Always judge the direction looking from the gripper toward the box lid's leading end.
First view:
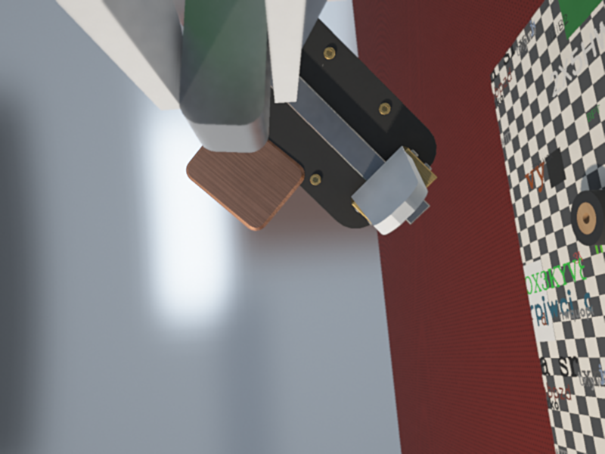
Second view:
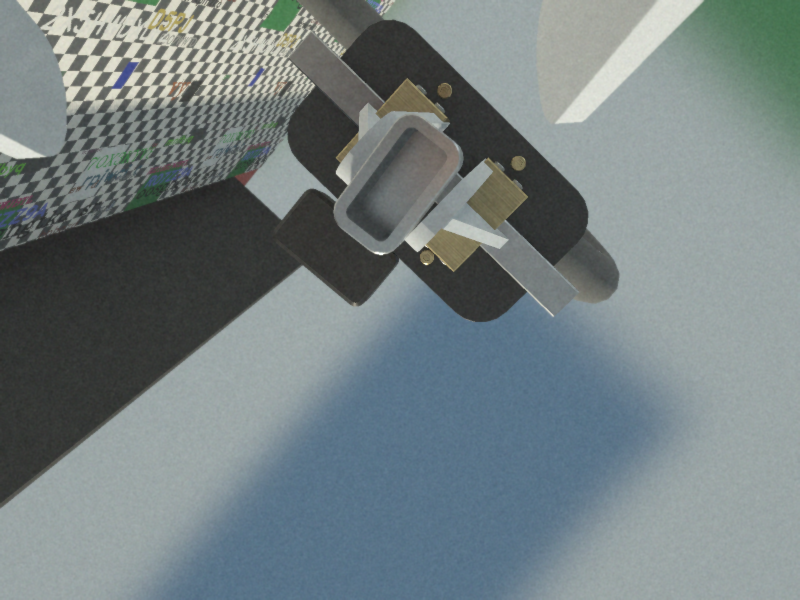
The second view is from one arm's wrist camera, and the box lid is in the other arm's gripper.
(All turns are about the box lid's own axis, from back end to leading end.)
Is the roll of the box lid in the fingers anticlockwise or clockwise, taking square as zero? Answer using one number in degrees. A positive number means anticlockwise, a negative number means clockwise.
-6
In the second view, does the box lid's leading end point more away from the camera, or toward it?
Toward
